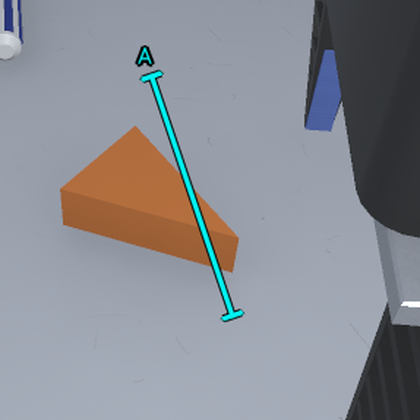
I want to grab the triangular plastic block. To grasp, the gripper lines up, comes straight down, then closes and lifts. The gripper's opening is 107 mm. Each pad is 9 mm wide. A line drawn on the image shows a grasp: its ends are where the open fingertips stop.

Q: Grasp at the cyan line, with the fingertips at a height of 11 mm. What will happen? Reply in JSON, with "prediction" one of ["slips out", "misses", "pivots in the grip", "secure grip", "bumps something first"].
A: {"prediction": "secure grip"}
